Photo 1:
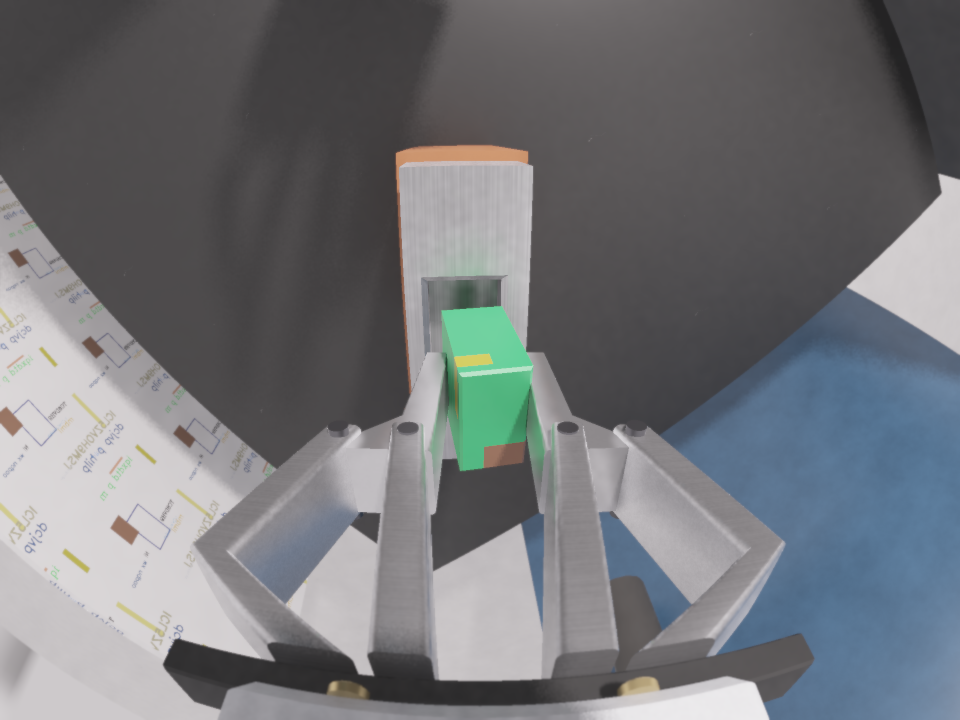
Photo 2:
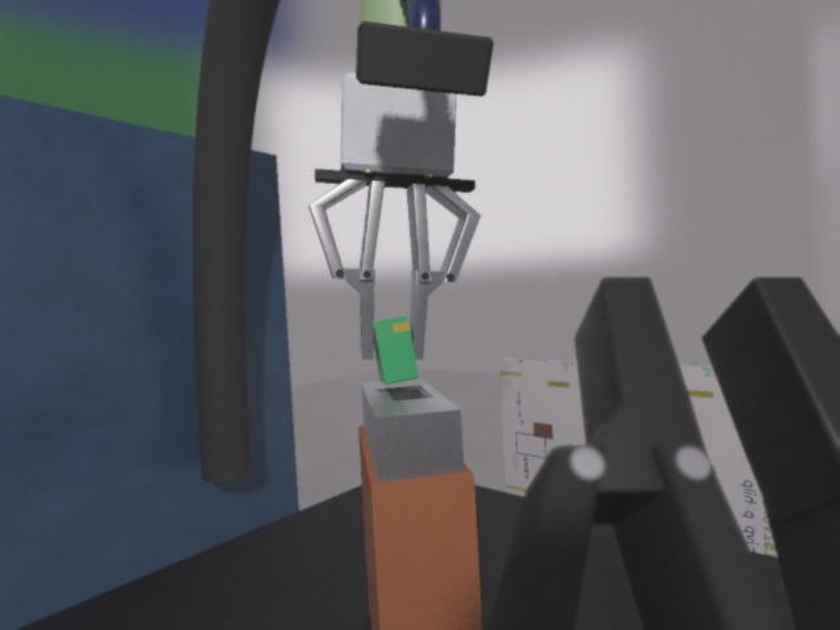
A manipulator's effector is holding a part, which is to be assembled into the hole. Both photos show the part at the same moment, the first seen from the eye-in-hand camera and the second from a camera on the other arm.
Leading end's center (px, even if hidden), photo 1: [471, 354]
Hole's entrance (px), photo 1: [465, 337]
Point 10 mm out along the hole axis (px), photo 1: [466, 350]
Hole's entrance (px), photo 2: [402, 393]
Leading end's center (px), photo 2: [398, 380]
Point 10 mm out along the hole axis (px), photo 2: [401, 376]
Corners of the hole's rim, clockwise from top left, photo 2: [379, 389], [417, 386], [429, 397], [385, 401]
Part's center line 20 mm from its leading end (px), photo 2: [392, 347]
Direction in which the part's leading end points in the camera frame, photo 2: [0.19, 0.98, -0.05]
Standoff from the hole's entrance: 7 mm
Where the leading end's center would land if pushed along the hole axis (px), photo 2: [399, 392]
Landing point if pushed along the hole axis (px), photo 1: [469, 344]
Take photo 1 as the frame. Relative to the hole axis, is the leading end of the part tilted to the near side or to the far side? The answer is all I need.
Near side
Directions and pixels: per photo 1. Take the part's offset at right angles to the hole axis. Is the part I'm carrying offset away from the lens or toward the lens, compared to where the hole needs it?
It's offset away from the lens.
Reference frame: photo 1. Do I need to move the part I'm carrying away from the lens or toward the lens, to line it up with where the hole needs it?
I need to move it toward the lens.
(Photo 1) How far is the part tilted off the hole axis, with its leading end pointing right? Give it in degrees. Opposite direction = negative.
-6
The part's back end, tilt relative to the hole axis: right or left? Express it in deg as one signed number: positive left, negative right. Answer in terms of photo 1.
-6
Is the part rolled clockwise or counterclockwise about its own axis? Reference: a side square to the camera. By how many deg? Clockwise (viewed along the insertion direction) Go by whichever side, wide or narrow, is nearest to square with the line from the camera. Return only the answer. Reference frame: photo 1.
16° clockwise
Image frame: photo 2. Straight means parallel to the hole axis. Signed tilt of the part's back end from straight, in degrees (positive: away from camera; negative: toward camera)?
+5°
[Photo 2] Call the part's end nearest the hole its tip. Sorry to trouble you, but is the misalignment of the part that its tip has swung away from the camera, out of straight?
No
